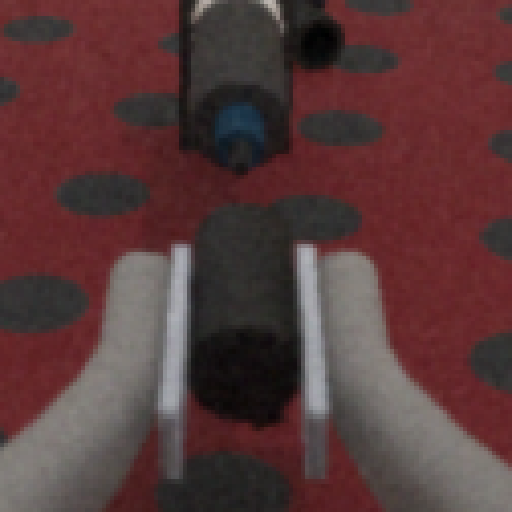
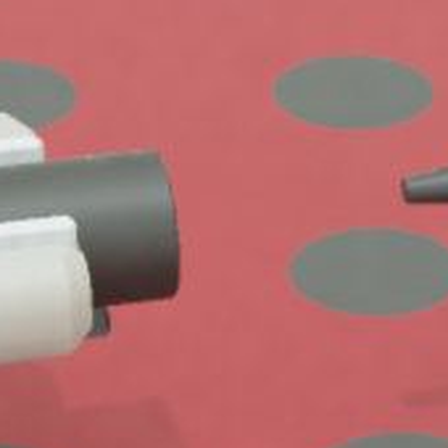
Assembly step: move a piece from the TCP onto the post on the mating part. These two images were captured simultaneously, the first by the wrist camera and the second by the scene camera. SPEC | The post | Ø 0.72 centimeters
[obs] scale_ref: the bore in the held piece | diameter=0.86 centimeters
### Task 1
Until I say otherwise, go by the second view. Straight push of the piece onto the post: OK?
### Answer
Yes. It's lined up and straight, so guide it straight on.
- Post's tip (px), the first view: (240, 169)
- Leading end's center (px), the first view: (243, 245)
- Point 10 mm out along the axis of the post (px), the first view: (241, 203)
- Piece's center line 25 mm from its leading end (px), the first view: (243, 359)
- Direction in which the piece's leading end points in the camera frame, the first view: [0.00, -0.40, 0.92]
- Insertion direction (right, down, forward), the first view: [-0.01, -0.40, 0.92]
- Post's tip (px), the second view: (404, 190)
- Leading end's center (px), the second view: (165, 223)
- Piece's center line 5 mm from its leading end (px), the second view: (105, 230)
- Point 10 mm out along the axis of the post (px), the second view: (289, 205)
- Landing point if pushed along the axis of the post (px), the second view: (405, 193)
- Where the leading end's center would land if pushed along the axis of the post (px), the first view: (241, 170)
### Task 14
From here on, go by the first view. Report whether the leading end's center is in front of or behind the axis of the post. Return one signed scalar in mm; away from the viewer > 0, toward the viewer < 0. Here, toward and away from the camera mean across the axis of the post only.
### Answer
0
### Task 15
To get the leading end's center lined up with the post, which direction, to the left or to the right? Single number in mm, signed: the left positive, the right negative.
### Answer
0
